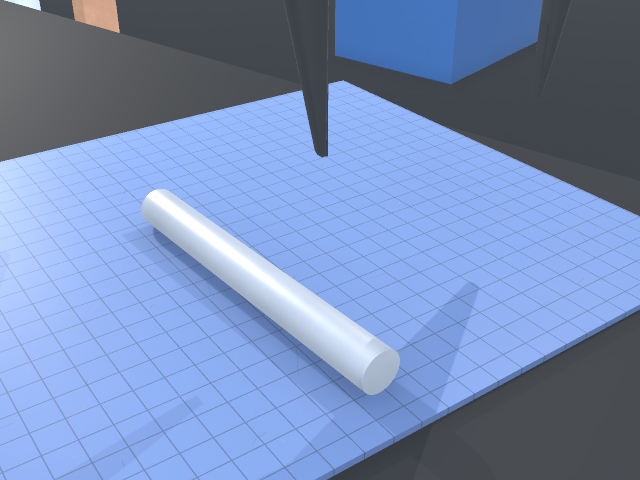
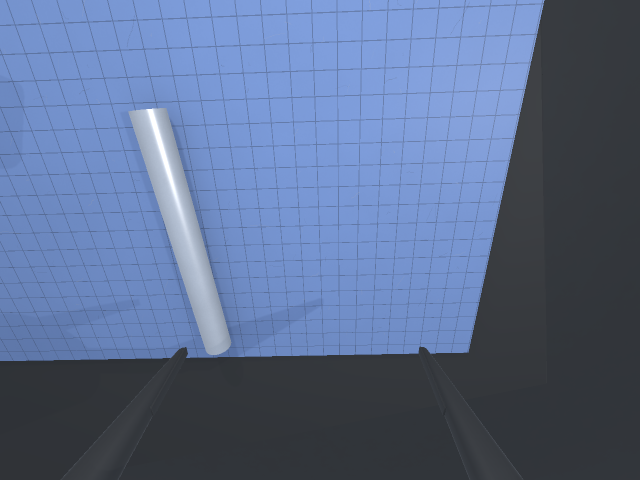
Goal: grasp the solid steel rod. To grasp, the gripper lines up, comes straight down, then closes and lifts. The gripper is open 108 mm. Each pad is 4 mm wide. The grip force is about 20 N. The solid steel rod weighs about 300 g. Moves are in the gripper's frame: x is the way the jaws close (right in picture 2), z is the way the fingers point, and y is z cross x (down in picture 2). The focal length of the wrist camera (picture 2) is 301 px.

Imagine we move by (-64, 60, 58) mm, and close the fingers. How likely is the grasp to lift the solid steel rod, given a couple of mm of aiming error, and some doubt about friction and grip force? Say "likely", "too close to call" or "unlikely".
unlikely

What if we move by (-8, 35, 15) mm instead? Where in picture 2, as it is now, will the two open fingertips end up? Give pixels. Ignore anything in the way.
(195, 379) and (388, 379)

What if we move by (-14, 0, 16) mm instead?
(172, 327) and (381, 326)
